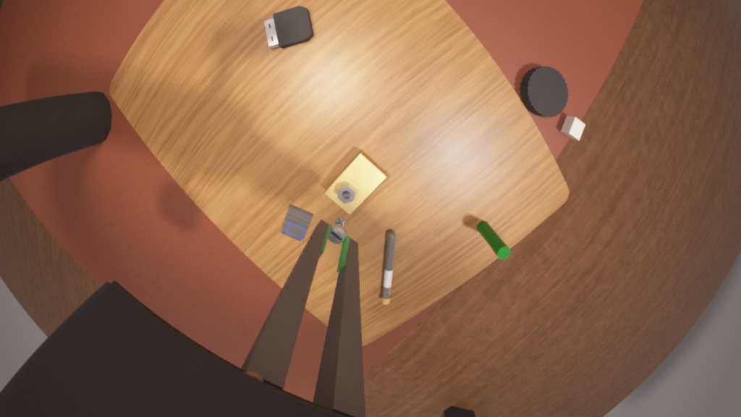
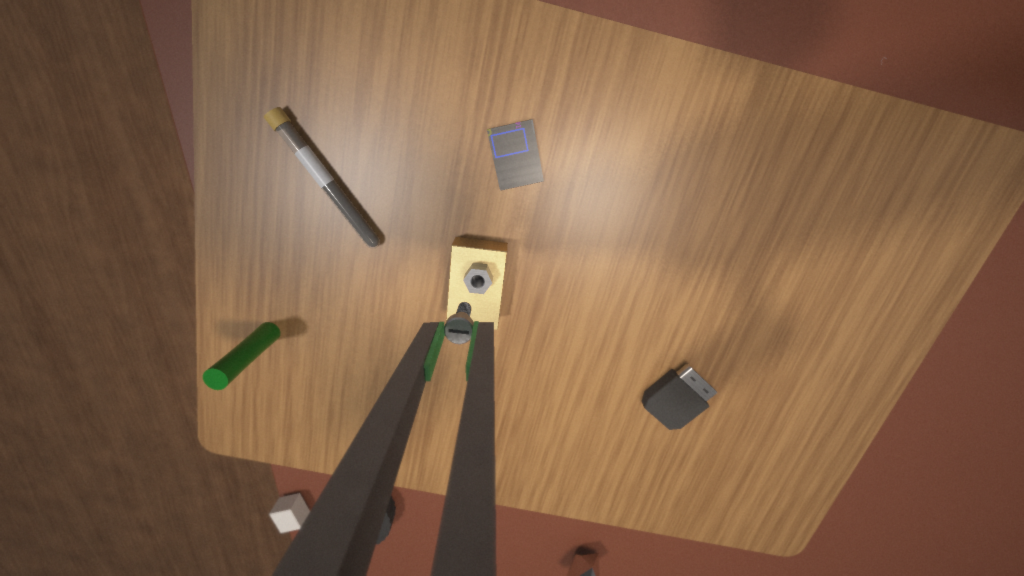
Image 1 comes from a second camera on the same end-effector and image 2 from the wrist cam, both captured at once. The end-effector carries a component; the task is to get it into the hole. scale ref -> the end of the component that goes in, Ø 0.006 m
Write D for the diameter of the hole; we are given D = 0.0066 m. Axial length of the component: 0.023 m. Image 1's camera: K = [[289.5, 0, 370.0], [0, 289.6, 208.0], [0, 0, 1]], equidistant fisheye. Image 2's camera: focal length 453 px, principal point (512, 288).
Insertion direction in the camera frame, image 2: [0.00, -0.35, 0.94]
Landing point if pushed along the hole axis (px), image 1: (345, 200)

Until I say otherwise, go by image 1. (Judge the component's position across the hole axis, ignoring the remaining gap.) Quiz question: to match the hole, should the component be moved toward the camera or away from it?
Toward it

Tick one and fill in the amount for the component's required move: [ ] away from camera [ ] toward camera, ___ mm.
Toward camera, 4.2 mm
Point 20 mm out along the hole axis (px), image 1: (343, 203)
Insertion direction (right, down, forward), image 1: [0.00, -0.35, 0.94]
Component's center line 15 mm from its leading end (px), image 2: (460, 322)
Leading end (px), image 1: (340, 221)

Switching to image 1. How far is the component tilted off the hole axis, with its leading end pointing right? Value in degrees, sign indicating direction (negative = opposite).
0
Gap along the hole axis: 42.9 mm
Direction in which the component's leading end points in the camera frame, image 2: [0.00, -0.35, 0.94]
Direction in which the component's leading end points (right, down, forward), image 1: [0.00, -0.35, 0.94]
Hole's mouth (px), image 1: (346, 195)
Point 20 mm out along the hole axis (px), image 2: (474, 296)

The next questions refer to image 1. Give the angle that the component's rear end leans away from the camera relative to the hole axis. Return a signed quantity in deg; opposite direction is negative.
0
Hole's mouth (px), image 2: (477, 281)
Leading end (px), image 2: (464, 307)
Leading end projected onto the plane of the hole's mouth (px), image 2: (473, 275)

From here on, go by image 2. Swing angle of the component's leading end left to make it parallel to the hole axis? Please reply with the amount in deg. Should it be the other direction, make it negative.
0
